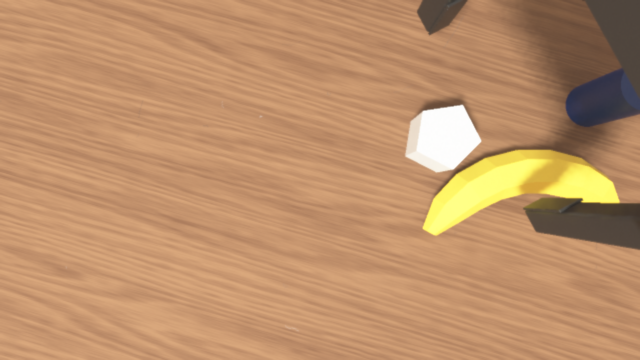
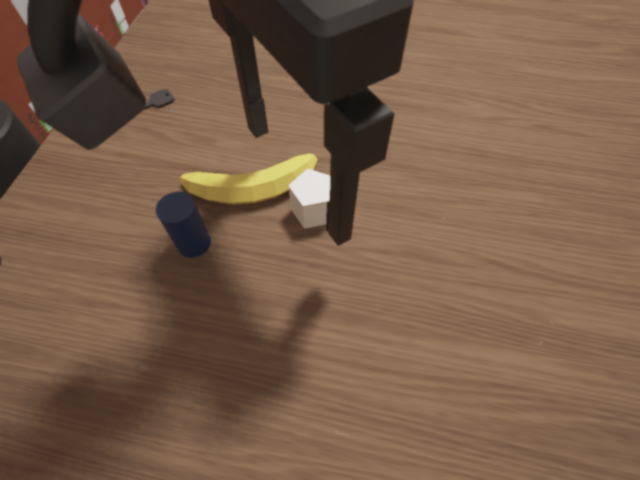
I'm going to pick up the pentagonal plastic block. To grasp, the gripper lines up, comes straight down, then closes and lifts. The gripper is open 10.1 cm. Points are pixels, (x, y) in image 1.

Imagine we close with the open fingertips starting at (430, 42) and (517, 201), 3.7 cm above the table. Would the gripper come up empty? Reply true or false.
true
